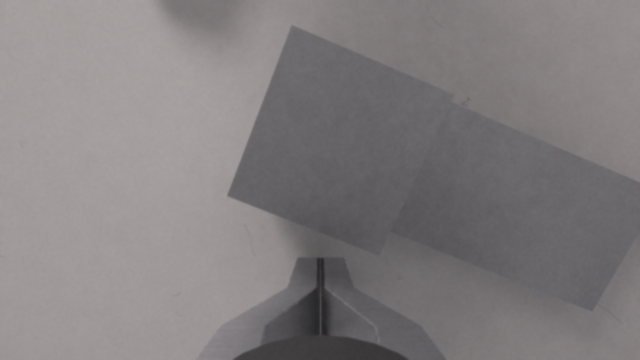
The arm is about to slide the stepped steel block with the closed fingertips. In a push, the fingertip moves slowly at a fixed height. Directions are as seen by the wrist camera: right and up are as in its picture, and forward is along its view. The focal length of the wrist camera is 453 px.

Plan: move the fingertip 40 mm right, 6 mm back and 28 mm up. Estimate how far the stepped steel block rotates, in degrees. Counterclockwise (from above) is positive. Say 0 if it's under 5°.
28

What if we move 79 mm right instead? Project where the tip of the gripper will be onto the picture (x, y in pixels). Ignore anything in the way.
[552, 284]
